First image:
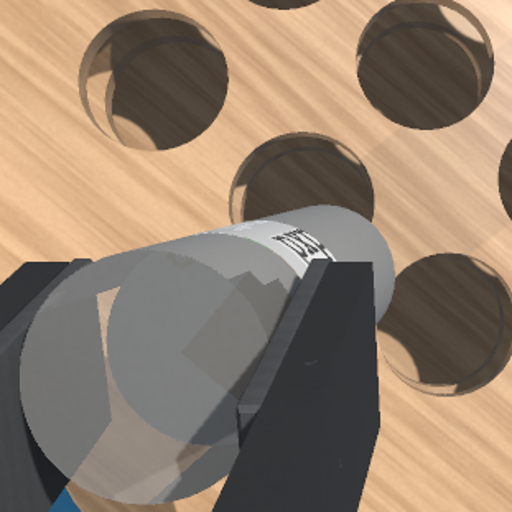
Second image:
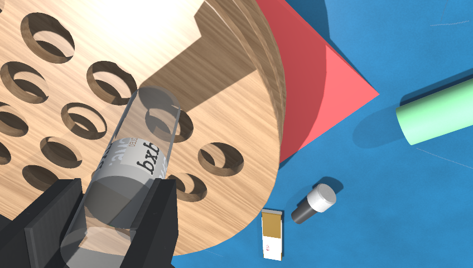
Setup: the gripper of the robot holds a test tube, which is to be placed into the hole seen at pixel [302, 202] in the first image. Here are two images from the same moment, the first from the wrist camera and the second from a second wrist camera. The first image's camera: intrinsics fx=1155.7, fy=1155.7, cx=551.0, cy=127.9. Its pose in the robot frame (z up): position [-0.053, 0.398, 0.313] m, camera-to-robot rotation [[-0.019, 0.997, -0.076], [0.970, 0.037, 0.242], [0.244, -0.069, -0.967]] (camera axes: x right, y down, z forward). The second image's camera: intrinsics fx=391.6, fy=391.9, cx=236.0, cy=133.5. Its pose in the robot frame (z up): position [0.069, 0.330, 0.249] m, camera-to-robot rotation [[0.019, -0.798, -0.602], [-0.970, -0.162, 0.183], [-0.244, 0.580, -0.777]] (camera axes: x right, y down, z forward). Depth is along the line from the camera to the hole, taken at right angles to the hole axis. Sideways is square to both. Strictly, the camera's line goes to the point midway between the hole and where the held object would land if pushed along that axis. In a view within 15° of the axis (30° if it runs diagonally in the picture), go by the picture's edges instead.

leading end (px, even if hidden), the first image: [324, 275]
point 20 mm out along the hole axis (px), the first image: [297, 194]
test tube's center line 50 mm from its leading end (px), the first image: [254, 315]
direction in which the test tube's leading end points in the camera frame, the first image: [0.00, 0.02, 1.00]
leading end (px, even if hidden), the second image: [155, 107]
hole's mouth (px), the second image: [169, 124]
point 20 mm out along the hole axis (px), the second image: [157, 149]
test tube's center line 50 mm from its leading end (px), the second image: [133, 169]
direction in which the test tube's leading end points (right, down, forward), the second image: [0.00, -0.55, 0.83]
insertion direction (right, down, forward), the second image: [0.17, -0.64, 0.75]
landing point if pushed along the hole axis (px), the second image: [157, 102]
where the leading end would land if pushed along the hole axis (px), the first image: [325, 276]
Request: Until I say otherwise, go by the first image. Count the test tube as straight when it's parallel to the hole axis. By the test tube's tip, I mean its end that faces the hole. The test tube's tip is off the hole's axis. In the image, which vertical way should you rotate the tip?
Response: Down
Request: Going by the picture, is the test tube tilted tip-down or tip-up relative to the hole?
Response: tip-up
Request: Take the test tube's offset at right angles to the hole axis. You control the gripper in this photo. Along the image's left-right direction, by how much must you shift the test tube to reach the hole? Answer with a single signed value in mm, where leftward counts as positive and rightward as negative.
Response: +4.6 mm
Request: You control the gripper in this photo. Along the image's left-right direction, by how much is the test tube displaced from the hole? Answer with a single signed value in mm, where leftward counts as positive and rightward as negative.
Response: -4.6 mm
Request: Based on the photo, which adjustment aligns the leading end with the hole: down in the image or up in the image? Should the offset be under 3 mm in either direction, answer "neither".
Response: up
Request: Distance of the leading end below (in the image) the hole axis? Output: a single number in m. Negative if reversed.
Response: 0.0136
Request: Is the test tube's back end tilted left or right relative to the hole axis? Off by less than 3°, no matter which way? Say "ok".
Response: left
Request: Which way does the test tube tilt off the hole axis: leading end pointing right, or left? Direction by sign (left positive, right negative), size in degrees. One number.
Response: -9
